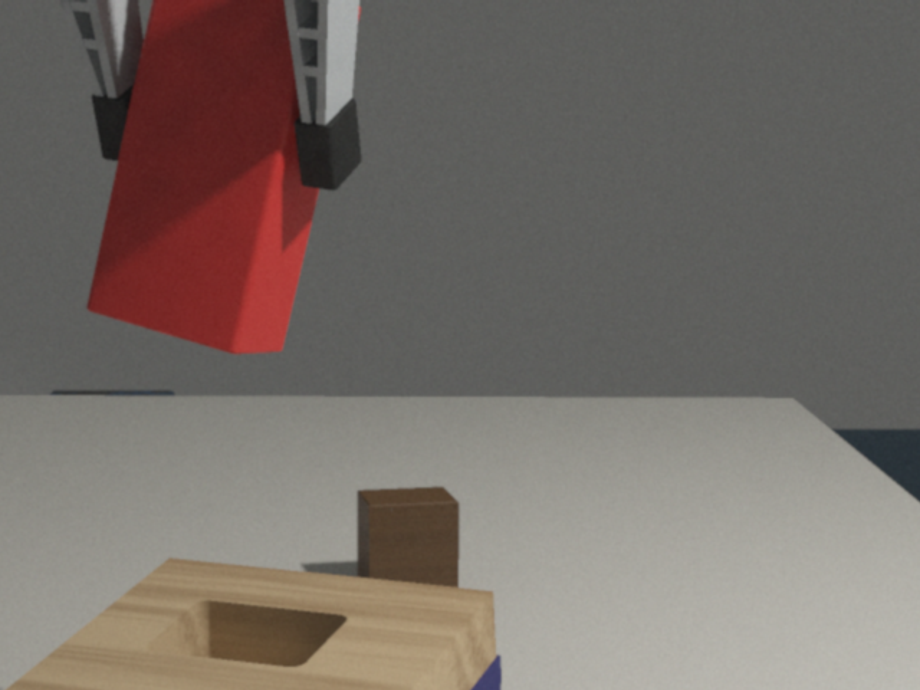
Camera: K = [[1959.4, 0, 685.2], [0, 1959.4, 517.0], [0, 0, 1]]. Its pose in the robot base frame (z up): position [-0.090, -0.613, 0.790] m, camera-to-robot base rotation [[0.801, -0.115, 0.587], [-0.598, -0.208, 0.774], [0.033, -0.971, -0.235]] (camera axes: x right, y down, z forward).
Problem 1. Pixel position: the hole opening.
(248, 632)
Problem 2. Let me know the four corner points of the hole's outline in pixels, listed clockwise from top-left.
(140, 650), (199, 599), (351, 615), (300, 668)
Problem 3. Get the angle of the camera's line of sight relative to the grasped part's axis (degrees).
83
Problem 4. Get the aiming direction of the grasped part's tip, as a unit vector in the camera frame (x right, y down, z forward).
[-0.26, 0.95, 0.16]
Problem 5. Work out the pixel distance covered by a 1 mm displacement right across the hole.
4.1
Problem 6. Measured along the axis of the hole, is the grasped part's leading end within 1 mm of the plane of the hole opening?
No
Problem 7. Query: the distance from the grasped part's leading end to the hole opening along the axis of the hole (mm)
76.5
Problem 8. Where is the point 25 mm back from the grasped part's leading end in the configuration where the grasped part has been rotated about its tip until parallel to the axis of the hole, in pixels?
(174, 228)
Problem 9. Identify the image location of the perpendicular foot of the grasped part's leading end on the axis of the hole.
(218, 337)
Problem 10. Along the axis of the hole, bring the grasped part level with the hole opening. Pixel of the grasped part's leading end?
(217, 624)
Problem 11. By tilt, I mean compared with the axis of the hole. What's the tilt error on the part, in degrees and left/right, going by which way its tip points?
18° left
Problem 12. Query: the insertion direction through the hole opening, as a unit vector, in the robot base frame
[0.12, 0.10, -0.99]
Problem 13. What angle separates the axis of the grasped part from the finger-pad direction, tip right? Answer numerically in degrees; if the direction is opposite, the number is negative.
-7
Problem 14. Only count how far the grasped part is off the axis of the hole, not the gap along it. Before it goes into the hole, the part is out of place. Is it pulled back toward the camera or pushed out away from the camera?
Pushed out
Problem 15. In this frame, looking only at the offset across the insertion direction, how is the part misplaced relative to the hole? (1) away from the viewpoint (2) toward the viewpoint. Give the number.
1
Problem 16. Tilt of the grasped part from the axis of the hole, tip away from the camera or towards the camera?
Towards
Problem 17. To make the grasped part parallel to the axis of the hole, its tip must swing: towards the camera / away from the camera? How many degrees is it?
9 degrees away
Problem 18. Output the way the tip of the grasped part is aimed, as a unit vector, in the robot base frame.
[-0.22, 0.08, -0.97]
